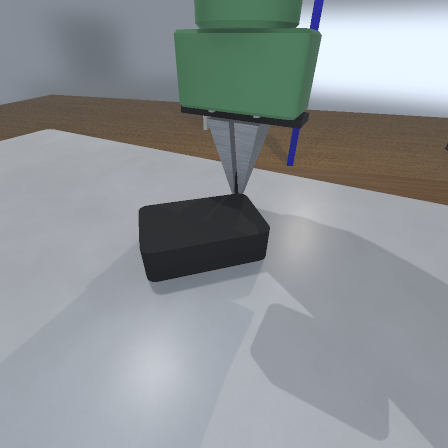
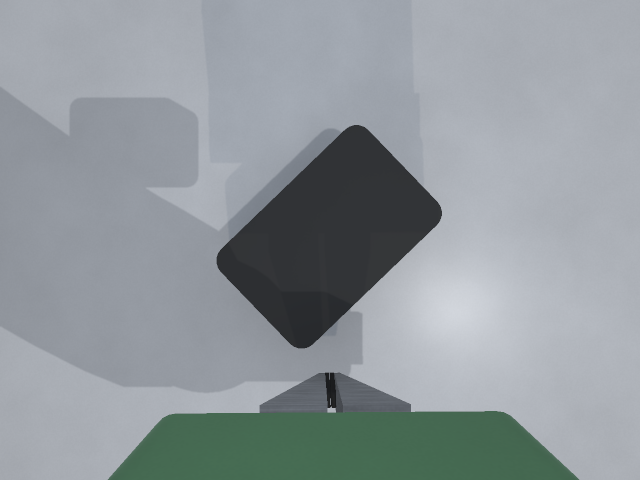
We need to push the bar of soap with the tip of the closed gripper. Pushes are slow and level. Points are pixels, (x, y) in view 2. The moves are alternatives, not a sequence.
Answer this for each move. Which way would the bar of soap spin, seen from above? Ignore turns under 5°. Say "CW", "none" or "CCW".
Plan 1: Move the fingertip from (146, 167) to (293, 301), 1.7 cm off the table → CCW
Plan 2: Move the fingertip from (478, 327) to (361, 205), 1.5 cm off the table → CCW
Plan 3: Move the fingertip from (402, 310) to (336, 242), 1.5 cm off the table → none
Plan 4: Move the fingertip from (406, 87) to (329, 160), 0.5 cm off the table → CCW
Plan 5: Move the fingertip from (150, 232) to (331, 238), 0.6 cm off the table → CCW
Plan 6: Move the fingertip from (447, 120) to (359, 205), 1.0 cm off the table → none
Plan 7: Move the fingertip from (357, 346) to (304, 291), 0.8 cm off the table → CW
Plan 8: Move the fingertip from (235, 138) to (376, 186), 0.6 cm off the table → CW
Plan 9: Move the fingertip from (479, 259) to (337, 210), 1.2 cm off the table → CCW
